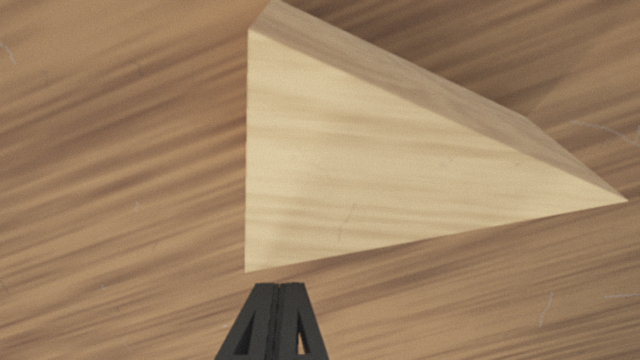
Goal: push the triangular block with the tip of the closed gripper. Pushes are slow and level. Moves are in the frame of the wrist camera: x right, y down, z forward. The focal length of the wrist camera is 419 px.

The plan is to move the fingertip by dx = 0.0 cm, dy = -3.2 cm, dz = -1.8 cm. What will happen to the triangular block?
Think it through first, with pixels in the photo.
The push goes from (280, 293) to (272, 168).
In the photo, it goes mostly up.
The center of mass is at (365, 133). Projected to the push's height, it's at (366, 137).
The push's line passes left of the center of mass.
Pushing up, left of the center of mass, turns it clockwise.
Answer: It slides, and turns clockwise by about 25° (seen from above).

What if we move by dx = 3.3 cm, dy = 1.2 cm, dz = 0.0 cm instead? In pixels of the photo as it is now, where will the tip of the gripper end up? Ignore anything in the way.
(407, 339)
